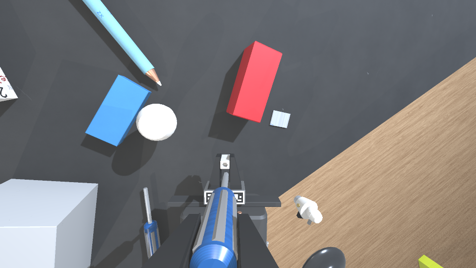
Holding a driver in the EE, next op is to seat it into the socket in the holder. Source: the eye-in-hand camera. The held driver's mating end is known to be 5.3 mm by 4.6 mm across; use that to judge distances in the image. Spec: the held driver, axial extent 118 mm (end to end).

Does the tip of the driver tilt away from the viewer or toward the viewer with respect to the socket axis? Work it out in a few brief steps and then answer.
If it were straight, the driver would be seen about 25° from end-on
It's seen about 17° from end-on
Its rear end leans 25 - 17 = 8° toward the viewer, so its tip points away from the viewer
=> away
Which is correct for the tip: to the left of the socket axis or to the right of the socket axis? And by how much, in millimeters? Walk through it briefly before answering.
Tip at x=226, y=174, socket at x=224, y=165
Gap along the axis ≈ 19.7 mm
Pushed straight in, it lands at x=226, y=166
Its miss has a component of 2.3 px to the right
Scale that way ≈ 0.88 px/mm
Offset = 2.3 / 0.88 = 2.6 mm
=> 2.6 mm right
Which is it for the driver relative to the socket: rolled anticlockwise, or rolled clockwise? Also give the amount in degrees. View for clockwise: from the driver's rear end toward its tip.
Unclear from this view: somewhere between 6 degrees anticlockwise and 59 degrees anticlockwise. I'd look again from closer, or from another side.
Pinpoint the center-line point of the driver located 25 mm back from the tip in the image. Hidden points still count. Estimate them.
x=224, y=182
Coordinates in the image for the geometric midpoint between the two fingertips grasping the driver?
x=219, y=228
